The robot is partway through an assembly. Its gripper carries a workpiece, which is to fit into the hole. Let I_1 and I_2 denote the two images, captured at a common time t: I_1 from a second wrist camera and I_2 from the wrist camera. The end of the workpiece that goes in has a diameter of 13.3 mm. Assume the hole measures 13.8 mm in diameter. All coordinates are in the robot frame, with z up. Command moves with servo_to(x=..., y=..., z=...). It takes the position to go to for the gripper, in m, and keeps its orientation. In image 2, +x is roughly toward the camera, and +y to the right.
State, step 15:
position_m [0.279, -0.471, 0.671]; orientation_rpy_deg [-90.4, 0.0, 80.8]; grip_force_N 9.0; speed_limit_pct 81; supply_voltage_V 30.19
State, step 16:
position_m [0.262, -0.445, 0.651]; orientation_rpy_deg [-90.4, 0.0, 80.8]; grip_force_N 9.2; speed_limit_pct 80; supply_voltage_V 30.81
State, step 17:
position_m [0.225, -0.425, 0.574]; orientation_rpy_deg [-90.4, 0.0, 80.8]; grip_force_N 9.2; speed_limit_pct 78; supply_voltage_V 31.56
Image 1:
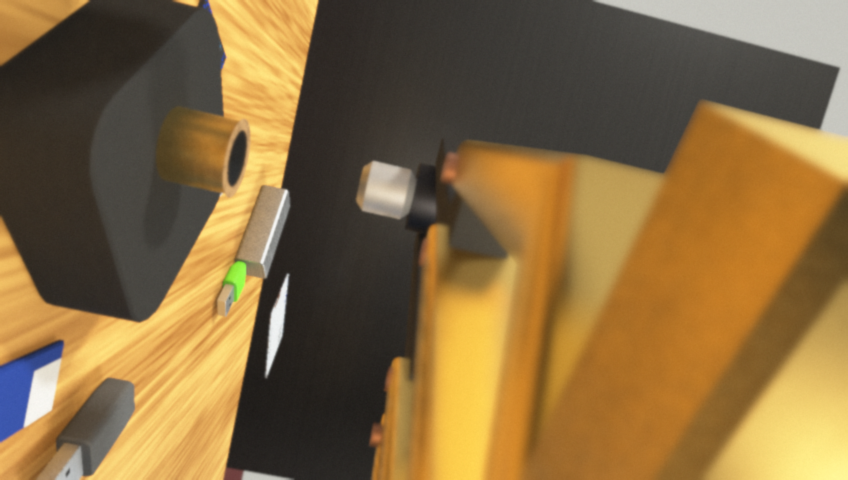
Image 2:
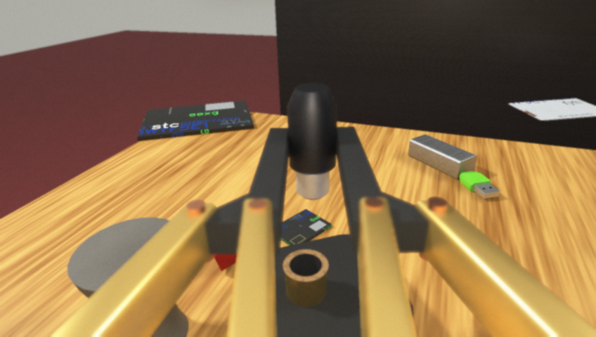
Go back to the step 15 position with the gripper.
servo_to(x=0.279, y=-0.471, z=0.671)
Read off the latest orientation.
[-90.4, 0.0, 80.8]
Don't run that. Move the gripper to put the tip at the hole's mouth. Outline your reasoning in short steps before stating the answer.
Now at [0.225, -0.425, 0.574]
Move by [0.009, -0.005, -0.029]
x: 0.225 + 0.009 = 0.234
y: -0.425 - 0.005 = -0.430
z: 0.574 - 0.029 = 0.545
So: servo_to(x=0.234, y=-0.430, z=0.545)
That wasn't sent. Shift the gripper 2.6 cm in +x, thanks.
servo_to(x=0.251, y=-0.425, z=0.574)
